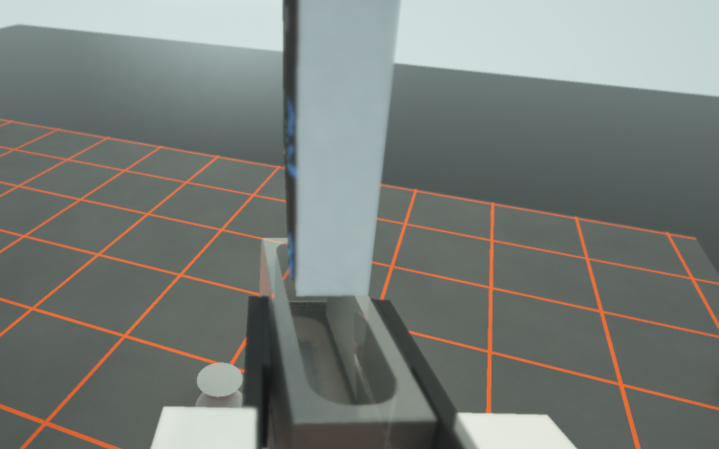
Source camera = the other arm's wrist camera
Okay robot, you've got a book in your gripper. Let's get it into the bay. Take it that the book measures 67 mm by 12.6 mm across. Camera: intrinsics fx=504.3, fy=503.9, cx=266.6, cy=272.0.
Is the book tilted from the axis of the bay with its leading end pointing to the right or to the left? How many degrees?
Right, 2°

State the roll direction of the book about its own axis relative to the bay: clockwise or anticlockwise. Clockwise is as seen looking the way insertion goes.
Clockwise

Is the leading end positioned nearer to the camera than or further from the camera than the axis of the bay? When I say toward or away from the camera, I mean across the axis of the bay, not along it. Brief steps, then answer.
Leading end at (316, 195), bay at (322, 300)
Gap along the axis ≈ 22.8 mm
Pushed straight in, it lands at (308, 294)
Its miss has a component of 4.3 px further from the camera
Scale that way ≈ 2.08 px/mm
Offset = 4.3 / 2.08 = 2.1 mm
So: Further

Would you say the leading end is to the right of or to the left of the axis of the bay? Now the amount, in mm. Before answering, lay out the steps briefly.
Leading end at (316, 195), bay at (322, 300)
Gap along the axis ≈ 22.8 mm
Pushed straight in, it lands at (308, 294)
Its miss has a component of 14.6 px to the left
Scale that way ≈ 4.57 px/mm
Offset = 14.6 / 4.57 = 3.2 mm
So: Left, 3.2 mm

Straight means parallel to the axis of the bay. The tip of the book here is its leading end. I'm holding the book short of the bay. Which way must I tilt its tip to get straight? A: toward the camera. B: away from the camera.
A

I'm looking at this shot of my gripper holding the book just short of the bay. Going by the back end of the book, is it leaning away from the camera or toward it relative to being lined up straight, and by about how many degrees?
Toward the camera, 10°
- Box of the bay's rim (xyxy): [274, 241, 408, 405]
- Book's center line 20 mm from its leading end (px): (320, 94)
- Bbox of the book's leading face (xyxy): [287, 137, 362, 293]
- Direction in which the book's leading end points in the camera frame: [0.03, 0.82, 0.57]
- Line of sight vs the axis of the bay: 63°
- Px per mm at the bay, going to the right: 4.6
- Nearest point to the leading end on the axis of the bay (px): (332, 199)
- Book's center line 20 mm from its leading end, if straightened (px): (325, 91)
